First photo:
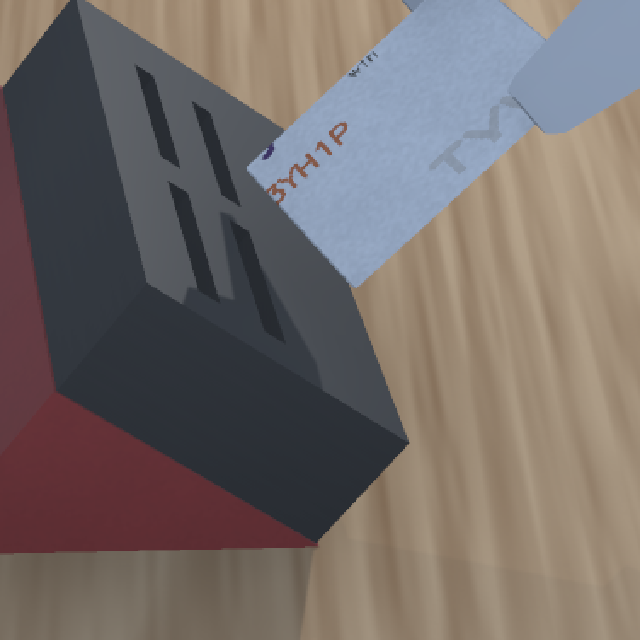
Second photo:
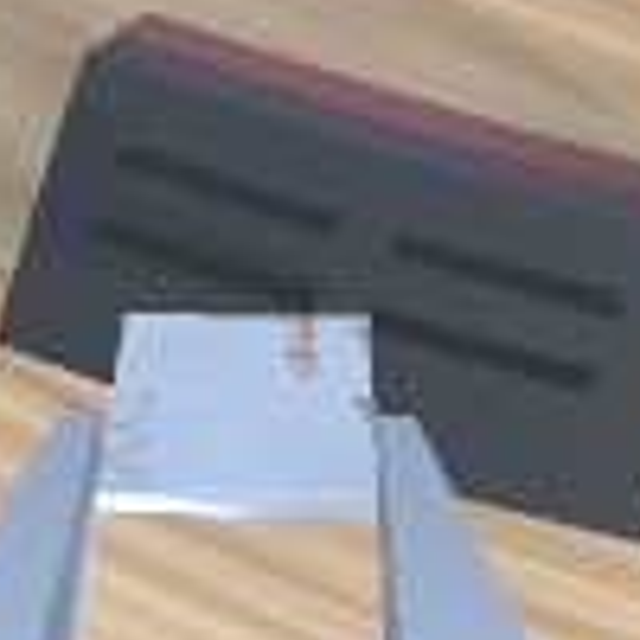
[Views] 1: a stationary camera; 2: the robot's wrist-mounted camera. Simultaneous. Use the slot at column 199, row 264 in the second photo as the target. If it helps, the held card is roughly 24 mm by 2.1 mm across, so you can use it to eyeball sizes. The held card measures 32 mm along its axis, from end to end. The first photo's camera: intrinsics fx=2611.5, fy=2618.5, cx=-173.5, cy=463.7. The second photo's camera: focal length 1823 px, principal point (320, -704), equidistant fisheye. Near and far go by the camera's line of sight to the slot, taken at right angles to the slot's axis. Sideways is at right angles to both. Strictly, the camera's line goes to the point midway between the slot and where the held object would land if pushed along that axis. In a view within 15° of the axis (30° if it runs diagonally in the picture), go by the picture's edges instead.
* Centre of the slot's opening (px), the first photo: (256, 279)
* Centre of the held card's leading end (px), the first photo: (298, 227)
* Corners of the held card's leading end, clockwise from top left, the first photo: (245, 168), (254, 178), (355, 289), (345, 279)
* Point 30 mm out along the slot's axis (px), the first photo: (440, 65)
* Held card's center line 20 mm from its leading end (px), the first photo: (436, 99)
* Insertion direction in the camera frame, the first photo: [-0.56, 0.70, 0.44]
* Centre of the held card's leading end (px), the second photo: (246, 323)
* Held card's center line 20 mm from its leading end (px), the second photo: (240, 431)
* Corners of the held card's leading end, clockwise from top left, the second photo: (126, 311), (366, 316), (366, 333), (127, 328)
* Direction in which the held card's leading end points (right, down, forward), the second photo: [-0.01, 0.02, 1.00]
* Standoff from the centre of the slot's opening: 5.2 mm
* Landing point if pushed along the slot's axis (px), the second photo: (253, 310)
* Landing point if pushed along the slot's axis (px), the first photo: (268, 262)
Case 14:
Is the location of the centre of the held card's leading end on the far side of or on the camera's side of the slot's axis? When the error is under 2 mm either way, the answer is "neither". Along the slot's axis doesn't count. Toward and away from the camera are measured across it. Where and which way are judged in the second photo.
neither
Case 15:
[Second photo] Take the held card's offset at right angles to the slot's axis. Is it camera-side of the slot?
No.
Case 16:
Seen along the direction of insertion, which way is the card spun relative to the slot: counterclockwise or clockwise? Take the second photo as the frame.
It's spun counterclockwise.
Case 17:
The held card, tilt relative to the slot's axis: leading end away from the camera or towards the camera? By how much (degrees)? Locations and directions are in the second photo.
10 degrees towards
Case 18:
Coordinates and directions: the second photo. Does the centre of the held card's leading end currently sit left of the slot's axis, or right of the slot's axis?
Right
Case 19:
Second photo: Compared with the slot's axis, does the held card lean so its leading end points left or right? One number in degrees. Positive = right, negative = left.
-13
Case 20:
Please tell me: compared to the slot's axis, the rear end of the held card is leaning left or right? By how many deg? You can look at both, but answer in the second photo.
13 degrees right
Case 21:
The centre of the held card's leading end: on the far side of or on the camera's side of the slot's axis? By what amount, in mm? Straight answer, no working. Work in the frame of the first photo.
7.4 mm to the far side
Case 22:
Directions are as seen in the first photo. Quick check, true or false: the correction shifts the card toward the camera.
True
